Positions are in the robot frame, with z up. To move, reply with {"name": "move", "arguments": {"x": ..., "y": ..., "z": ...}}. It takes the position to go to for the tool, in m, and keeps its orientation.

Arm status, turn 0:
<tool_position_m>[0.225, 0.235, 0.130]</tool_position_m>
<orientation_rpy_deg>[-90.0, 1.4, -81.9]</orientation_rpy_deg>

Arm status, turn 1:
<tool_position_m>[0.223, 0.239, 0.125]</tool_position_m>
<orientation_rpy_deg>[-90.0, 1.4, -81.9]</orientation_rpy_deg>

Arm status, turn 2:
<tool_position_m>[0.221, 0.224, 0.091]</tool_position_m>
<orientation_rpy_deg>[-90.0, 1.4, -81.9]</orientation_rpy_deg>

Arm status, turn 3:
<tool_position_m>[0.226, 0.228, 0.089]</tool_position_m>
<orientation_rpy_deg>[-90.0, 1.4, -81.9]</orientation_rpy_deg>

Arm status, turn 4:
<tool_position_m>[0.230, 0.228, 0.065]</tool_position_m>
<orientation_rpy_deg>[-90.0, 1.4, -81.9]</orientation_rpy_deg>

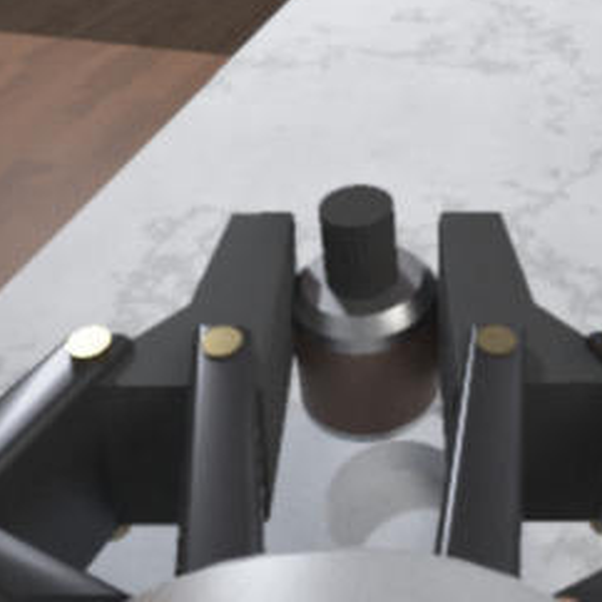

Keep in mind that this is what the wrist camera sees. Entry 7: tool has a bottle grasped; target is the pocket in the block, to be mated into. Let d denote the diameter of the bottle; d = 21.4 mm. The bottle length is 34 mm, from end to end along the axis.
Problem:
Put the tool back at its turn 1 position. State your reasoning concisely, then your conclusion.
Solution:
Now at [0.230, 0.228, 0.065]
Move by [-0.007, 0.011, 0.060]
x: 0.230 - 0.007 = 0.223
y: 0.228 + 0.011 = 0.239
z: 0.065 + 0.060 = 0.125
So: {"name": "move", "arguments": {"x": 0.223, "y": 0.239, "z": 0.125}}

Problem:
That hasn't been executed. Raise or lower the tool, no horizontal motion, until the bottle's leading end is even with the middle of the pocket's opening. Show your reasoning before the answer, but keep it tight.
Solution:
Now at [0.230, 0.228, 0.065]
Move by [0.000, 0.000, -0.023]
x: 0.230 + 0.000 = 0.230
y: 0.228 + 0.000 = 0.228
z: 0.065 - 0.023 = 0.042
So: {"name": "move", "arguments": {"x": 0.230, "y": 0.228, "z": 0.042}}
